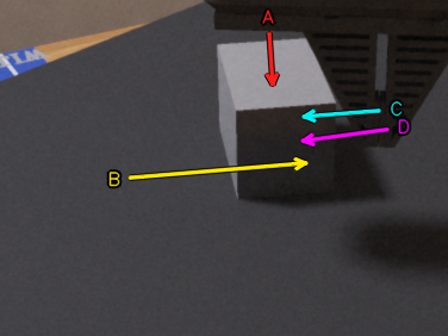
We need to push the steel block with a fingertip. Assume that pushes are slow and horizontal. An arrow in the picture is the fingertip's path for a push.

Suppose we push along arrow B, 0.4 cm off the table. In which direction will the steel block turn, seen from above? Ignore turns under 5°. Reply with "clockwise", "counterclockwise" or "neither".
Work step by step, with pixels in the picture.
The push goes from [130, 177] to [305, 163].
In the picture, it goes mostly right.
The center of mass is at [273, 115]. Projected to the push's height, it's at [273, 148].
The push's line passes below the center of mass.
Pushing right, below the center of mass, turns it counterclockwise.
Answer: counterclockwise
